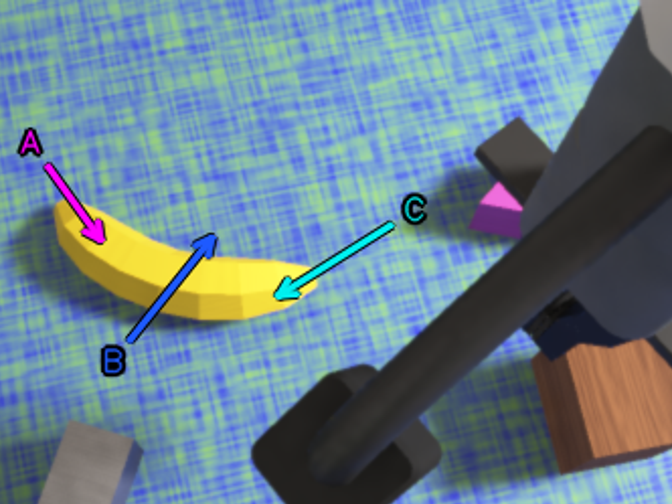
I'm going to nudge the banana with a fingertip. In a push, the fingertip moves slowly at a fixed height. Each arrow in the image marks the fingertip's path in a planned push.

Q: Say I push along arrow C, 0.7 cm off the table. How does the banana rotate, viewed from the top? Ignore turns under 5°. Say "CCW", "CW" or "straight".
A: CW
